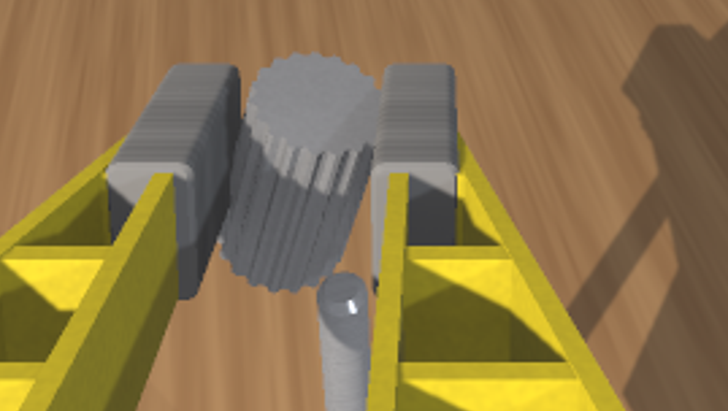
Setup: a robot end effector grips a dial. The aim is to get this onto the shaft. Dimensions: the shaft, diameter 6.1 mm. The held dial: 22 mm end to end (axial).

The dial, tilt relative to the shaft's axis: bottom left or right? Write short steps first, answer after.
Bottom at [280, 235]
20 mm back along its center line: [317, 111]
If it were straight, that would be at [267, 105]
The difference has a component of 49.3 px right
At about 9.38 px/mm, that's 49.3 / 9.38 = 5.3 mm
Its rear end leans asin(5.3 / 20) = 15° that way, so its bottom points left
So: left
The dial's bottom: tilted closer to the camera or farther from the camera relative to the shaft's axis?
farther
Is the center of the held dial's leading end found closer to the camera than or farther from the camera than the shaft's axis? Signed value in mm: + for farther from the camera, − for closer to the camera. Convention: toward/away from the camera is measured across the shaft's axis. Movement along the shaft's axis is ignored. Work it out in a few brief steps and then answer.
Bottom at [280, 235], shaft at [341, 287]
Gap along the axis ≈ 7.5 mm
Pushed straight on, it lands at [285, 279]
Its miss has a component of 16.6 px farther from the camera
Scale that way ≈ 7.07 px/mm
Offset = 16.6 / 7.07 = 2.3 mm
So: 2.3
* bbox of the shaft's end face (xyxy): [324, 273, 358, 303]
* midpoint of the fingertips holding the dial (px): [313, 119]
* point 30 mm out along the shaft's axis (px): [329, 94]
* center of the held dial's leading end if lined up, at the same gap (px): [339, 243]
